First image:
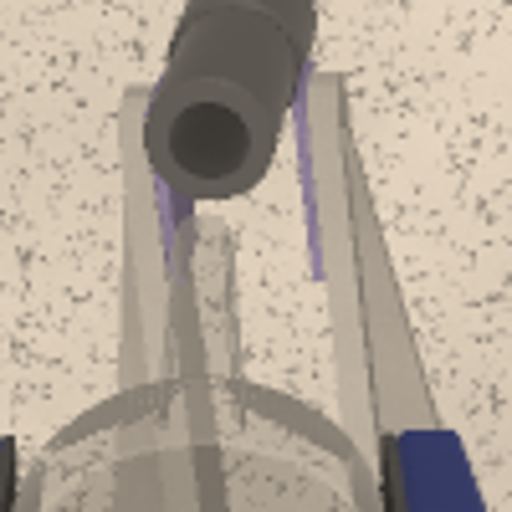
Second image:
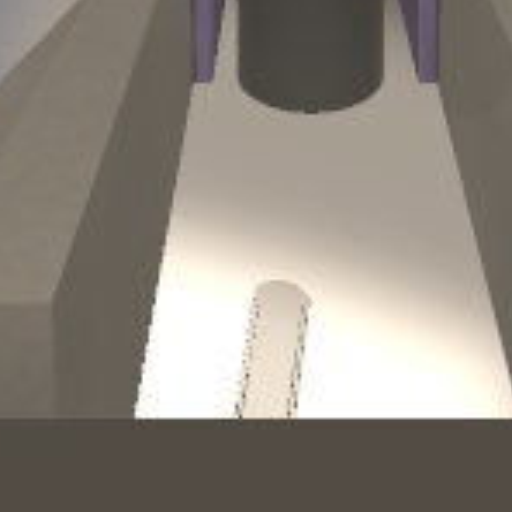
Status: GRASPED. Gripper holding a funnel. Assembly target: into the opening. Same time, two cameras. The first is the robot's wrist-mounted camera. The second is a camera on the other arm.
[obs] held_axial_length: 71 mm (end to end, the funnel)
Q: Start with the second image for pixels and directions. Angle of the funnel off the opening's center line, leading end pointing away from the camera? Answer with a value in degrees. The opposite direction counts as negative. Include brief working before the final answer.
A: Leading end at (281, 298)
10 mm back along its center line: (271, 367)
If it were straight, that would be at (281, 366)
The difference has a component of 1.7 px toward the camera
At about 5.71 px/mm, that's 1.7 / 5.71 = 0.3 mm
Its rear end leans asin(0.3 / 10) = 2° that way, so its leading end points away from the camera
Answer: 2
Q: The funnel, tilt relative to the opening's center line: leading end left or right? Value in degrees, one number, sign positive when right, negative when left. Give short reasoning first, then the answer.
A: Leading end at (281, 298)
10 mm back along its center line: (271, 367)
If it were straight, that would be at (281, 366)
The difference has a component of 9.9 px left
At about 7.49 px/mm, that's 9.9 / 7.49 = 1.3 mm
Its rear end leans asin(1.3 / 10) = 7° that way, so its leading end points right
Answer: 7
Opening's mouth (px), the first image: (209, 141)
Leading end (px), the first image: (203, 240)
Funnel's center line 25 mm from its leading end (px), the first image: (202, 342)
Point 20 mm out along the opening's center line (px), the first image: (187, 201)
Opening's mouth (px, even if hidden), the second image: (310, 76)
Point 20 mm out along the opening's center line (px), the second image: (309, 219)
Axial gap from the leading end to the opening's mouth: 31.2 mm
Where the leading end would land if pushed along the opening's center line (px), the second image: (281, 77)
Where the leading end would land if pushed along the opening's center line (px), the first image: (235, 141)
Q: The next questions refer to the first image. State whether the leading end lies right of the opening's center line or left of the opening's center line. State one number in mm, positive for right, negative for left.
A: 3.5
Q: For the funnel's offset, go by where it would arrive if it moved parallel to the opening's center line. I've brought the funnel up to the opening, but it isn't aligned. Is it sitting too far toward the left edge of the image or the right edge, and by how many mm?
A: The right edge, 3.5 mm
